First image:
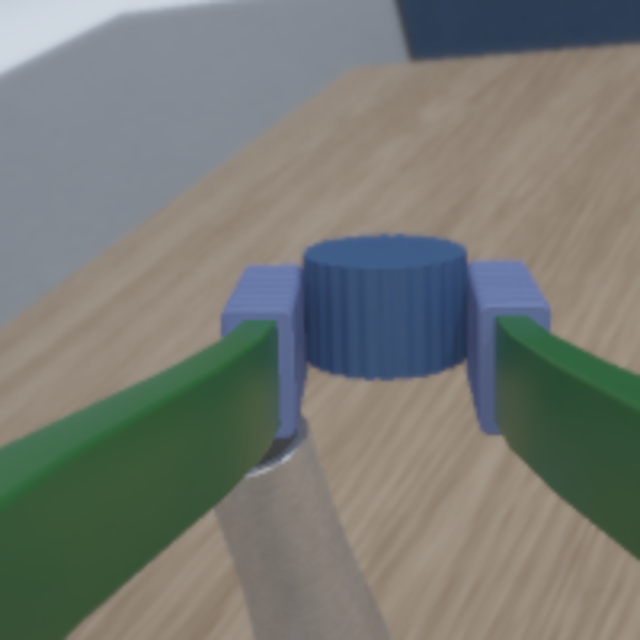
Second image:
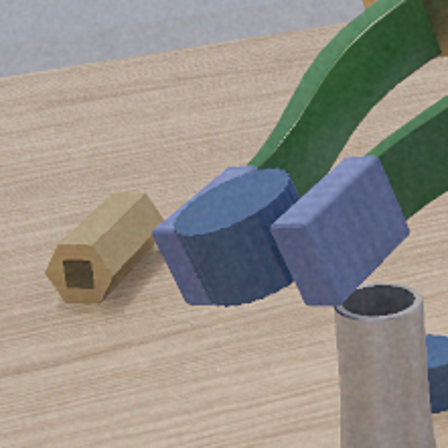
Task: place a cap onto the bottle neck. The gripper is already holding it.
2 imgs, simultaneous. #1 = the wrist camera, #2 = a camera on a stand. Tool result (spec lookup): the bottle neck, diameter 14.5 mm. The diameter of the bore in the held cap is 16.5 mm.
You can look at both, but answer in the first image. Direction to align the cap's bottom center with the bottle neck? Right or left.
Left
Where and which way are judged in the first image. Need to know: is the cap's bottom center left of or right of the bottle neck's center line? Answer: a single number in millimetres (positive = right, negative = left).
19.2
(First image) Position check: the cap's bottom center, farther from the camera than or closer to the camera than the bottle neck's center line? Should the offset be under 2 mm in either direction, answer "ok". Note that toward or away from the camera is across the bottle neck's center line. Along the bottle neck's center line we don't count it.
Farther
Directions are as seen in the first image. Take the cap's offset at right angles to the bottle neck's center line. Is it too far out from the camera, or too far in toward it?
Too far out from the camera, 2.9 mm.
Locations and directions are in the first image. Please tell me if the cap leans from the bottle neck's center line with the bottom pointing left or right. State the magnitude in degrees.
Left, 15°
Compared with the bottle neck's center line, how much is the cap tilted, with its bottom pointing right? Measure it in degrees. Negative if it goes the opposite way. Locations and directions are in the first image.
-15
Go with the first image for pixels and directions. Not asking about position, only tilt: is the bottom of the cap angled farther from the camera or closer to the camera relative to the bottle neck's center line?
Closer
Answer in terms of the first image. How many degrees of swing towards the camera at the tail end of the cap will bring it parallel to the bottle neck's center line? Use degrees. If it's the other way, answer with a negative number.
11
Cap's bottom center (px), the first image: (386, 354)
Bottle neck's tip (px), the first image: (251, 439)
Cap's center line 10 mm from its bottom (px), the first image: (385, 277)
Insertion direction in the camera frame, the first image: [0.24, 0.89, 0.38]
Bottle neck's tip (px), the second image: (378, 300)
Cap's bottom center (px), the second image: (264, 270)
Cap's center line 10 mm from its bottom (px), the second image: (239, 219)
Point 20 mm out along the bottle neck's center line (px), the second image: (370, 183)
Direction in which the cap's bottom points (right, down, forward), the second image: [0.38, 0.87, 0.31]
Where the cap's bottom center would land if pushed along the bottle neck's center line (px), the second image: (266, 291)
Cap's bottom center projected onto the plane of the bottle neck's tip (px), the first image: (393, 378)
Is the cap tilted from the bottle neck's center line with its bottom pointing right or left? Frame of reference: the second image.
Right
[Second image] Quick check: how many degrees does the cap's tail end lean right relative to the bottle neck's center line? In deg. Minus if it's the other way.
-19
